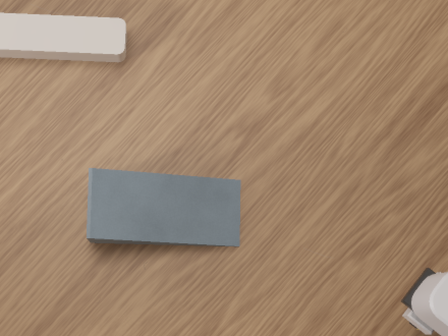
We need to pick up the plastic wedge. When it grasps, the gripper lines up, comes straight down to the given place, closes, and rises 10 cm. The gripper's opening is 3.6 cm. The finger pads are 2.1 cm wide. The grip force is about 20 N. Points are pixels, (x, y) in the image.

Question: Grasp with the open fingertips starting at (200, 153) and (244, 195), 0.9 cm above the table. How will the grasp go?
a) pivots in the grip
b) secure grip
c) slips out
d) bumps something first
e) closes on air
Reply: c
